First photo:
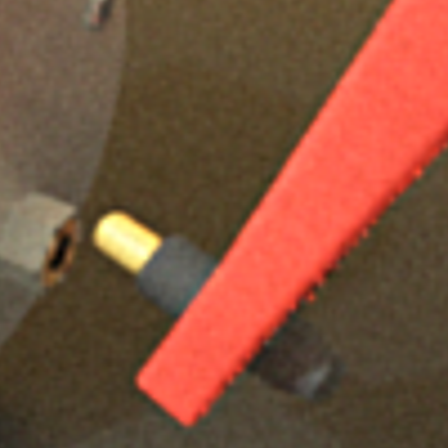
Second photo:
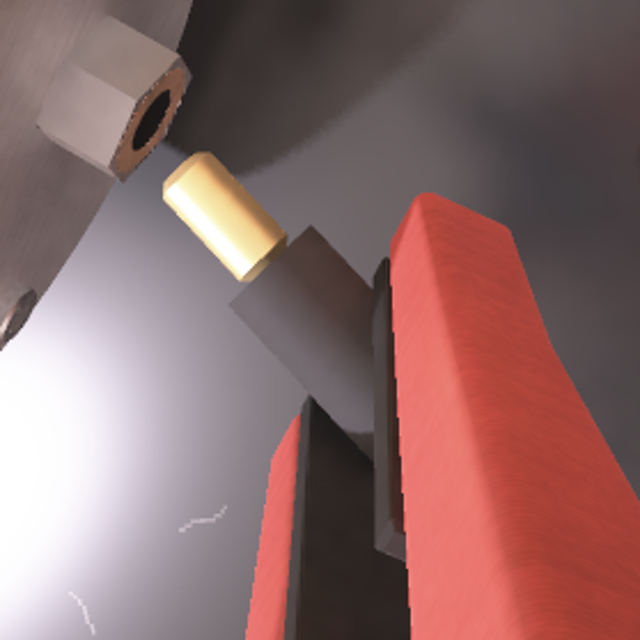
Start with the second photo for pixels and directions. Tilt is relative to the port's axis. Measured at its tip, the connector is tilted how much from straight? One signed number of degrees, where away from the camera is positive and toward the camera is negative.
-7.8°
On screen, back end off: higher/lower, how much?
Lower, 16.3°
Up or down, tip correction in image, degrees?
Down 16.3°
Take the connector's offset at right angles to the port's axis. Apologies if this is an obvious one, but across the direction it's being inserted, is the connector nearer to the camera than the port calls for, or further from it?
nearer
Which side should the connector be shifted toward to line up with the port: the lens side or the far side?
the far side
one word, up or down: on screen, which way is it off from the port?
down
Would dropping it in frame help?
No
